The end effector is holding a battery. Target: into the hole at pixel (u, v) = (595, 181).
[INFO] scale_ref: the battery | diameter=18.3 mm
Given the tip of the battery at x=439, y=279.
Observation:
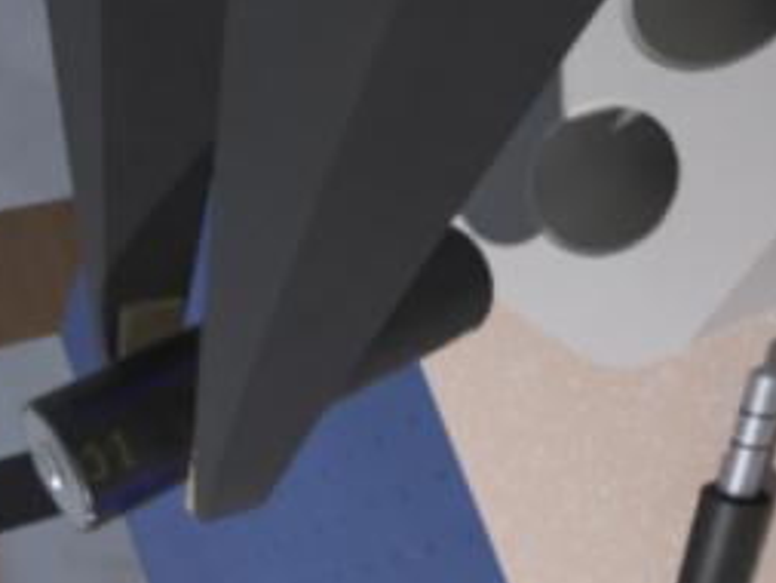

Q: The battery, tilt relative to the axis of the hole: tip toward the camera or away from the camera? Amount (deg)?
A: 2° toward
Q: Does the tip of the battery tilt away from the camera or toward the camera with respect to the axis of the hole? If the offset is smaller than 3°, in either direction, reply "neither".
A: neither
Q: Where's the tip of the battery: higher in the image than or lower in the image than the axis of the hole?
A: lower
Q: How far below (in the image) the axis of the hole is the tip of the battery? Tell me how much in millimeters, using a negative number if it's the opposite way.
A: 6.5
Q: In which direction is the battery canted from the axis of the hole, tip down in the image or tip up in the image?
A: up
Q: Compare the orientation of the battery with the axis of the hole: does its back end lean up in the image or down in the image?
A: down
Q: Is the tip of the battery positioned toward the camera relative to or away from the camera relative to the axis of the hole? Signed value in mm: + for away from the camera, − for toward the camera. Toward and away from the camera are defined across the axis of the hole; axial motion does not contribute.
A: 14.2
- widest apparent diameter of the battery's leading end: 124 px
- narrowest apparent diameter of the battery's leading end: 99 px
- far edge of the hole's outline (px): x=531, y=204
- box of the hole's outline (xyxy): [529, 105, 675, 251]
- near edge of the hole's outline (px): x=673, y=154
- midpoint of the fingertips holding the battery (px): x=177, y=456
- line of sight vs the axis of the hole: 34°
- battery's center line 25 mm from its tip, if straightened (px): x=301, y=324
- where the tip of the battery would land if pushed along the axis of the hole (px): x=512, y=255
